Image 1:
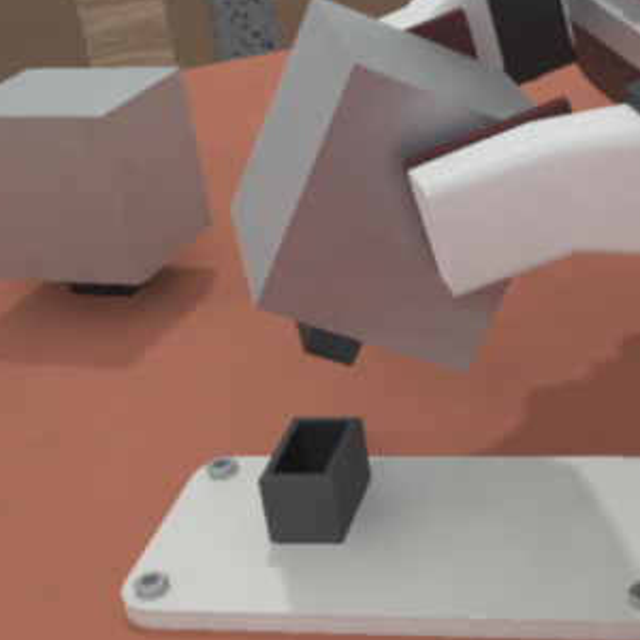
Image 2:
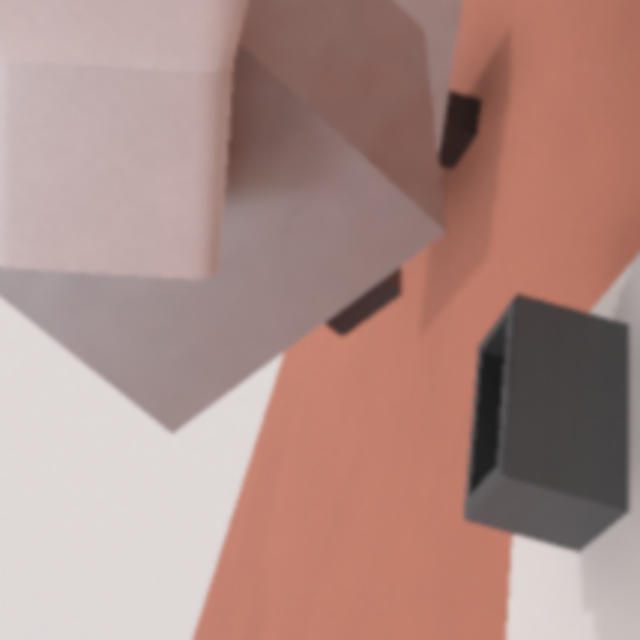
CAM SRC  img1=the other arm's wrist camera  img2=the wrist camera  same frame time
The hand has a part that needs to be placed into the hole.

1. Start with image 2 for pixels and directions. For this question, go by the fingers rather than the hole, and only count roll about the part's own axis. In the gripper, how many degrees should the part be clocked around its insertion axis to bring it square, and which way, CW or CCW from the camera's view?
6.5° CCW
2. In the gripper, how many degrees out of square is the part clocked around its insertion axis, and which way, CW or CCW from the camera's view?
6.5° CW
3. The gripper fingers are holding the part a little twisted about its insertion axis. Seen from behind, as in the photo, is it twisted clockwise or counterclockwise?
Clockwise
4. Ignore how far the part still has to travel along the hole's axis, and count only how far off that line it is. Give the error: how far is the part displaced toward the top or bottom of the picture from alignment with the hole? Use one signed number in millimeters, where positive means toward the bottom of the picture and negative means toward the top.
-10.5 mm
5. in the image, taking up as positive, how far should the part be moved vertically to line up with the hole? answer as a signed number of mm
-10.5 mm
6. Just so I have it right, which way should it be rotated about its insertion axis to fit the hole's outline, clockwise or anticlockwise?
Clockwise
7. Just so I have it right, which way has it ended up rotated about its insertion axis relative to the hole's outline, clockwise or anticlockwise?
Anticlockwise
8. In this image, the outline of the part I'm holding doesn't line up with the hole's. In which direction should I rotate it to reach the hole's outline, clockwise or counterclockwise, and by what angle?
Clockwise, 23.5°.
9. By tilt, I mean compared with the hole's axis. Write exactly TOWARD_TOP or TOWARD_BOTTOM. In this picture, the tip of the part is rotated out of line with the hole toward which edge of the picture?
TOWARD_BOTTOM
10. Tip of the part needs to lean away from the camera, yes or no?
No
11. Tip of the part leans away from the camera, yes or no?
Yes
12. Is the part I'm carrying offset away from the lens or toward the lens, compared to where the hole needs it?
It's offset away from the lens.
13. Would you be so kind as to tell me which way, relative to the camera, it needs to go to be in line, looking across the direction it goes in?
Toward the camera
